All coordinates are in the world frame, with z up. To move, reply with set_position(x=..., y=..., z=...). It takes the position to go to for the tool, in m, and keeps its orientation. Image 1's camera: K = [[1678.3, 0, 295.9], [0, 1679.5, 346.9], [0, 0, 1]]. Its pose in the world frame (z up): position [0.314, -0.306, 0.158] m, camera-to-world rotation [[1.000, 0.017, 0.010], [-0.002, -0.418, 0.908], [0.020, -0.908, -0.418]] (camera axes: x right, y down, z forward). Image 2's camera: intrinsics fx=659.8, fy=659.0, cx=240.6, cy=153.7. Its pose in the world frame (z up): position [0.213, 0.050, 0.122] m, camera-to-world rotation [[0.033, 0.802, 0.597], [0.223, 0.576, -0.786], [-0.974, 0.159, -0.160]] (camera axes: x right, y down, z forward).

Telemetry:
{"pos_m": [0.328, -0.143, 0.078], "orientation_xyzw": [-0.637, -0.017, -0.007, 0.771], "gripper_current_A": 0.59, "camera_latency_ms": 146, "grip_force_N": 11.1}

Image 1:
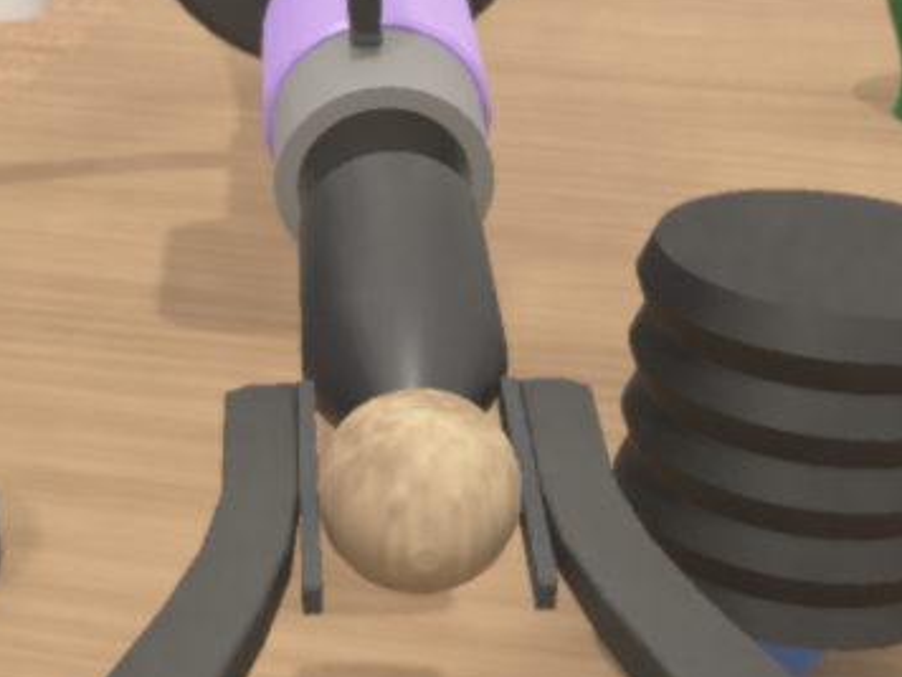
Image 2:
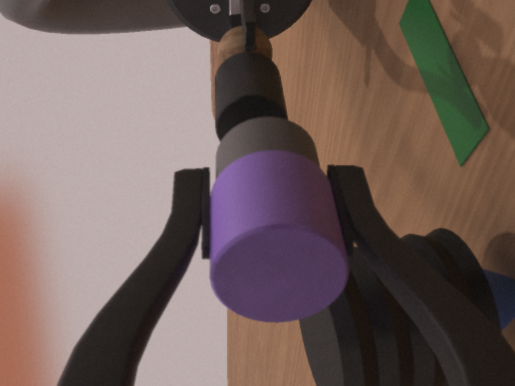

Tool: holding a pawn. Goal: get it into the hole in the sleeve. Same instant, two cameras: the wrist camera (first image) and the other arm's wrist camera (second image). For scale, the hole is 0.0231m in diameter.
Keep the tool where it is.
set_position(x=0.328, y=-0.143, z=0.078)

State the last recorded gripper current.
0.59 A

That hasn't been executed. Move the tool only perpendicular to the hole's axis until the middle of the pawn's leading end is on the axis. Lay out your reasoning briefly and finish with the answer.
Now at [0.328, -0.143, 0.078]
Move by [0.000, 0.001, -0.003]
x: 0.328 + 0.000 = 0.328
y: -0.143 + 0.001 = -0.142
z: 0.078 - 0.003 = 0.075
So: set_position(x=0.328, y=-0.142, z=0.075)
